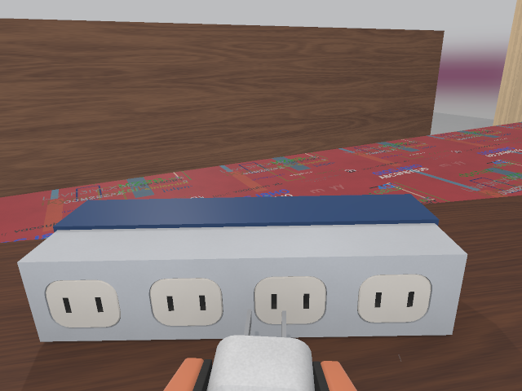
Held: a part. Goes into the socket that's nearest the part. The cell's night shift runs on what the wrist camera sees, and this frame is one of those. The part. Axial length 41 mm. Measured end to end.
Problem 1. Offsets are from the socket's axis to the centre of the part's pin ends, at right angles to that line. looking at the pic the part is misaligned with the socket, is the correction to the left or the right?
to the right
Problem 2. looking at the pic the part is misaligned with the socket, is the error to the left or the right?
to the left
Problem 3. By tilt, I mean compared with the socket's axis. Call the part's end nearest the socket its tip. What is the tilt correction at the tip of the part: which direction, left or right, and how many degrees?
Left, 3°
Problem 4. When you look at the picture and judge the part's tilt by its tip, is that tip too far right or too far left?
The tip is too far right.
